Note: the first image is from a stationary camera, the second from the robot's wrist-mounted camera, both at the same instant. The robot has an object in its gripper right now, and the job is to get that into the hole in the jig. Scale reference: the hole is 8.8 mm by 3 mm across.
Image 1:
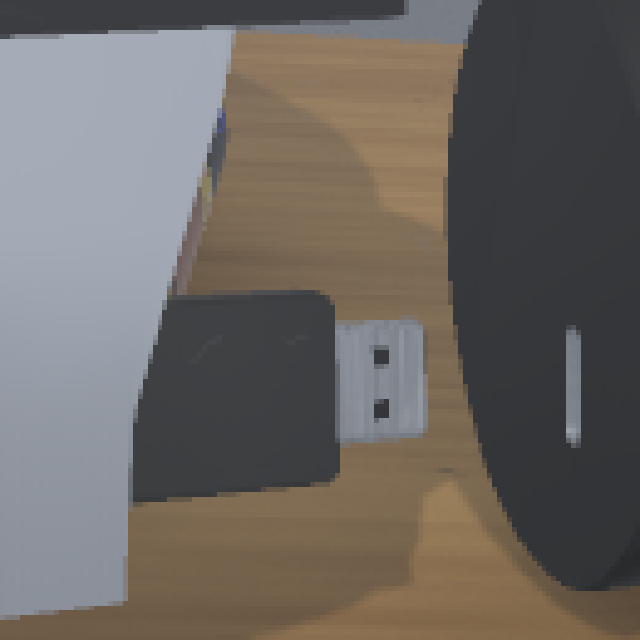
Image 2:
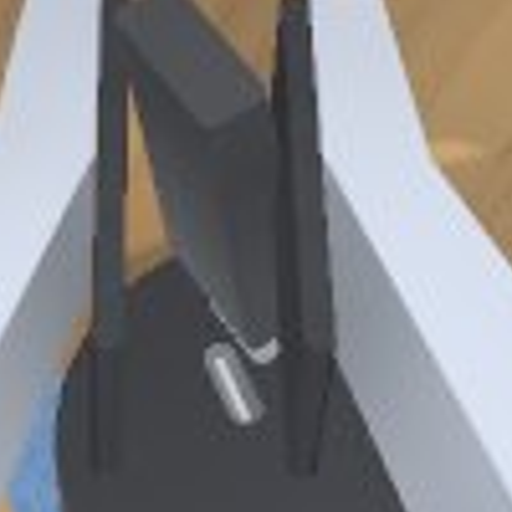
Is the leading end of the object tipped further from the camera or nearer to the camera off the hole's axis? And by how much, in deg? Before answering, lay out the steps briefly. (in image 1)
If it were straight, the object would be seen about 73° from end-on
It's seen about 64° from end-on
Its back end leans 73 - 64 = 9° nearer to the camera, so its leading end points further from the camera
Final answer: 9° further
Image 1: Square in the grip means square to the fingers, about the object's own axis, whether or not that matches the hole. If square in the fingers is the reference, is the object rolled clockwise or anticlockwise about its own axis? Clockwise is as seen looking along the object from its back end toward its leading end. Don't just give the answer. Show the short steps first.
Across its leading end, its midline runs from (417, 318) to (421, 436)
Square in the fingers, that would run from (433, 329) to (406, 424)
So it's rolled about 32° anticlockwise
Final answer: Anticlockwise
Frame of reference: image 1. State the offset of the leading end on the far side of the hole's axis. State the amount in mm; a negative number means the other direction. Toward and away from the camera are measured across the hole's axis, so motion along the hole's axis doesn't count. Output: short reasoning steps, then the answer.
Image 1: leading end at (419, 377), hole at (573, 386)
Image 2: leading end at (244, 325), hole at (232, 383)
Let g be the gap along the axis, d the offset away from image 1's camera, and s the offset downward in image 1
s ≈ -1.5 mm
In image 1 it looks 9.9 mm out along the axis: 0.95 g + 0.32 d = 9.9
In image 2 it looks 0.8 mm across the axis (right is positive): 0.75 d - 0.66 s = 0.8
Solving: g = 10.5 mm, d = -0.3 mm
Final answer: -0.3
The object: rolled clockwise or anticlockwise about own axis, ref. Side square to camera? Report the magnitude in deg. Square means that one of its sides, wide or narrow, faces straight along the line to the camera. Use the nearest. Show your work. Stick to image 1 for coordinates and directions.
Across its leading end, its midline runs from (417, 318) to (421, 436)
Square to the camera, that would run from (414, 318) to (424, 436)
So it's rolled about 7° clockwise
Final answer: 7° clockwise
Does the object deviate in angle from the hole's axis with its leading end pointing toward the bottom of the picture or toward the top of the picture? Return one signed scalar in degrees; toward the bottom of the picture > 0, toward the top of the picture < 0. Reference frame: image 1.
0
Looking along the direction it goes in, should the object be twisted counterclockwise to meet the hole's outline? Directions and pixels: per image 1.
No.
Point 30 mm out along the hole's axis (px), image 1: (116, 427)
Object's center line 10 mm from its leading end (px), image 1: (275, 389)
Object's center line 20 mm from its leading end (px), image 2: (217, 193)
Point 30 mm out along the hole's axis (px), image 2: (241, 160)
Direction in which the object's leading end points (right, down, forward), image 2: [0.13, 0.57, 0.81]
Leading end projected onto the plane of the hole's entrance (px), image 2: (241, 397)
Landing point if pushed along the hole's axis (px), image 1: (572, 364)
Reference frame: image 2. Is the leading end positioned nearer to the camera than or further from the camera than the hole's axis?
Nearer
